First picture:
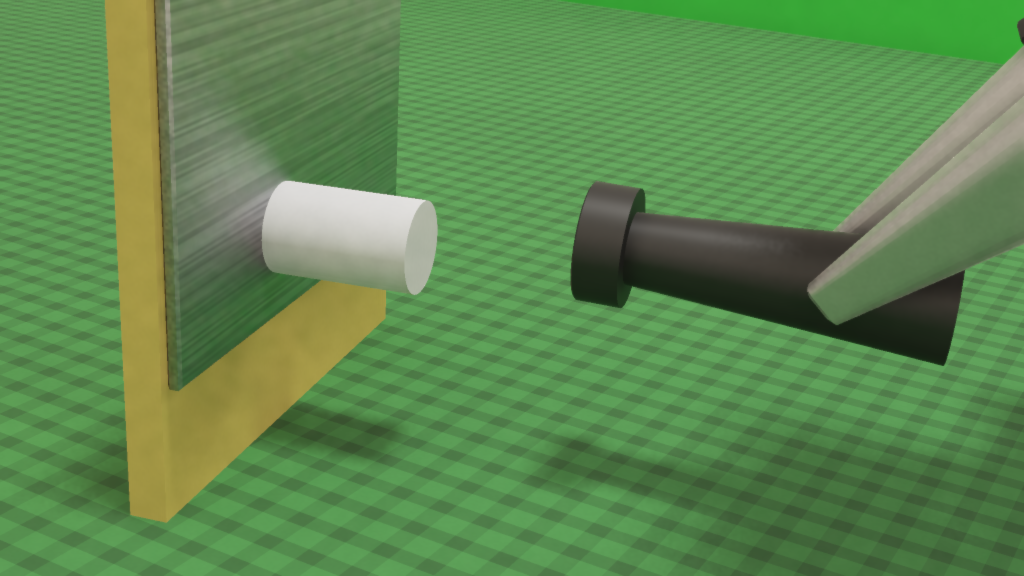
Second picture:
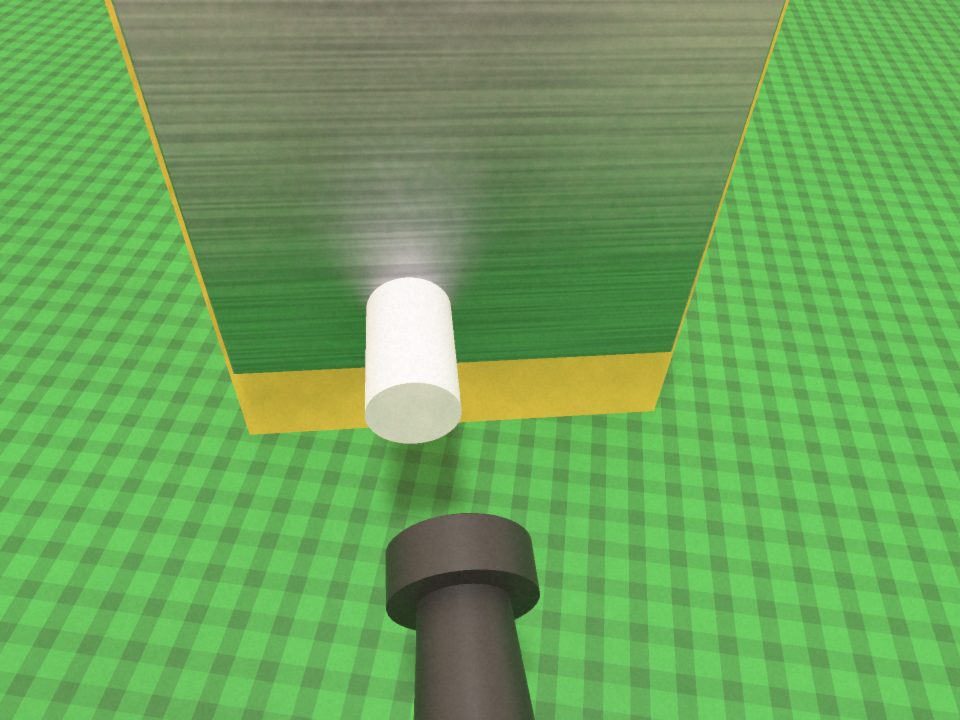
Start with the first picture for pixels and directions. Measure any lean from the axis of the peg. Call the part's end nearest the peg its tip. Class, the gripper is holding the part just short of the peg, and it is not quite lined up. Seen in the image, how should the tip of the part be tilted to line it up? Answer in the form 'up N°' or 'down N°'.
down 2°

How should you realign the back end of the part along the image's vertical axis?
Tilt it up

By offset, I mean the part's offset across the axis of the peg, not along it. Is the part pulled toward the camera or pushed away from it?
pushed

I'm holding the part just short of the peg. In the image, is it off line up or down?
up

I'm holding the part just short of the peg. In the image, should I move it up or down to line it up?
down
